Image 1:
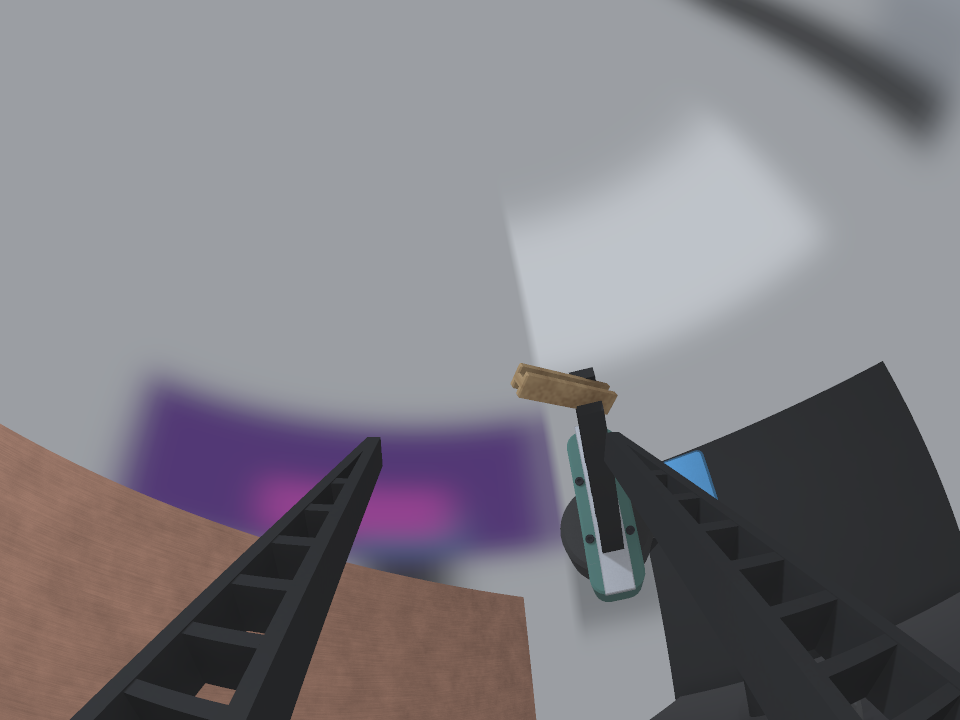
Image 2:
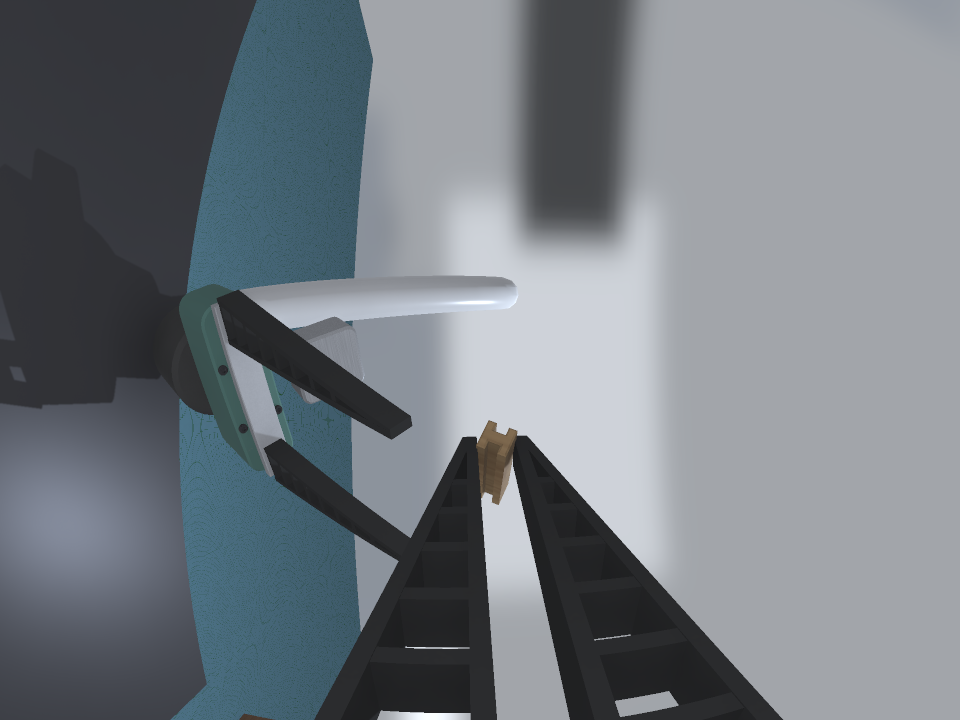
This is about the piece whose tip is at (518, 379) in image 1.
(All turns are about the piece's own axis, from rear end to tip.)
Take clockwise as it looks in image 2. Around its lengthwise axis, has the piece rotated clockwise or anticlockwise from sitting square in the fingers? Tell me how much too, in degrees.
25° clockwise

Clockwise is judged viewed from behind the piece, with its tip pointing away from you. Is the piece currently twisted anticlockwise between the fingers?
no

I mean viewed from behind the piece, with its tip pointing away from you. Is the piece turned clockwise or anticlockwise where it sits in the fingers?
clockwise
